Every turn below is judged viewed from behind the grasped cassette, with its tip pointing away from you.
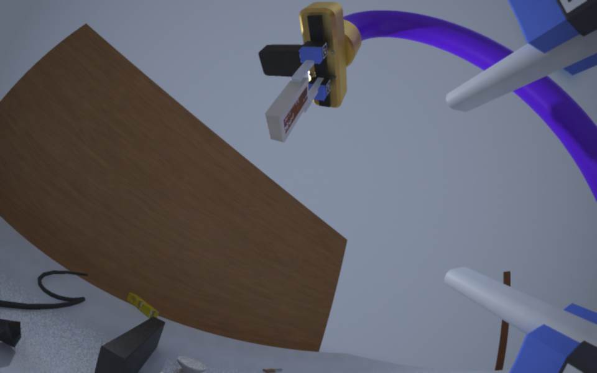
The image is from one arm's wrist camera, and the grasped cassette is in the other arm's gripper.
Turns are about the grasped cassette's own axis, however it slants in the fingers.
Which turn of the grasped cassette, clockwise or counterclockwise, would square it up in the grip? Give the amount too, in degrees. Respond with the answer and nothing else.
6° clockwise
